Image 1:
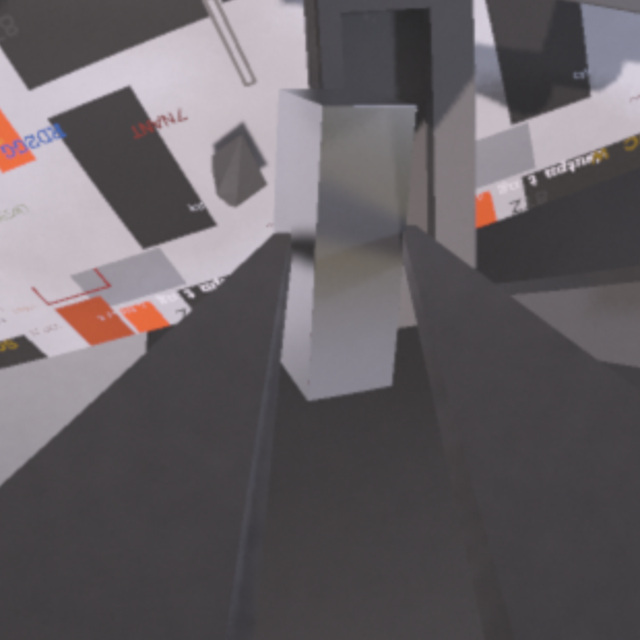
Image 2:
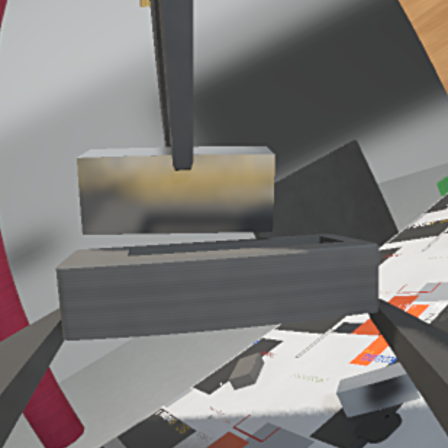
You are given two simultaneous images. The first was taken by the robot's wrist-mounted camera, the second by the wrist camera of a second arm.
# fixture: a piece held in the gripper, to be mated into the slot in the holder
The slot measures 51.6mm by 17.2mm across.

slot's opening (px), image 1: (391, 144)
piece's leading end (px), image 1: (313, 222)
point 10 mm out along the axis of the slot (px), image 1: (405, 157)
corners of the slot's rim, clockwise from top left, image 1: (340, 12), (430, 7), (435, 260), (354, 271)
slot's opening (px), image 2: (234, 245)
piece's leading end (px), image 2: (177, 225)
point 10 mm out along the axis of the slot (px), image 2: (232, 204)
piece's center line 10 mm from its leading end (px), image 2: (177, 189)
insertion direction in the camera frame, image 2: [0.05, 1.00, 0.09]
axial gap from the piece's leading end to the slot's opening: 0.47 cm
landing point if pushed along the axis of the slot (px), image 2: (178, 241)
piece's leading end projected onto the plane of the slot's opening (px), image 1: (310, 214)
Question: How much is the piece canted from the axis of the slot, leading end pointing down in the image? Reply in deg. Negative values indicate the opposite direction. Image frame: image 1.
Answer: 1.2
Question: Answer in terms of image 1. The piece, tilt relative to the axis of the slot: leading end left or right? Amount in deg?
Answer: left, 12.8 degrees
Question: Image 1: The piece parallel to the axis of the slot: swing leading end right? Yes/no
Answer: yes
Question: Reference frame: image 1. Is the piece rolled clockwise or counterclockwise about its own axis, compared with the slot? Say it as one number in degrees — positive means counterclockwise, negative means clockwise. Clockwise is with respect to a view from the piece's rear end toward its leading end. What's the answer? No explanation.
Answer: -7.0
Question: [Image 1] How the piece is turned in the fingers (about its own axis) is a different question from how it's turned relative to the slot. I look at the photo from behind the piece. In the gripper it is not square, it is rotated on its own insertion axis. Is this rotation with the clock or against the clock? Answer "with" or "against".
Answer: with
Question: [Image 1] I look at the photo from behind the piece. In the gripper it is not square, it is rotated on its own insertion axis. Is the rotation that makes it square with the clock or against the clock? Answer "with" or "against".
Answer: against
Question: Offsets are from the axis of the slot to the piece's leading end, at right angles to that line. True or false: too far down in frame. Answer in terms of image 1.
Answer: True
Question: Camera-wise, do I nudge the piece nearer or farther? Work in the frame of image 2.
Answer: nearer
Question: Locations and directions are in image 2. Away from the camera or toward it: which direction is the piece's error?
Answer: Away from the camera.
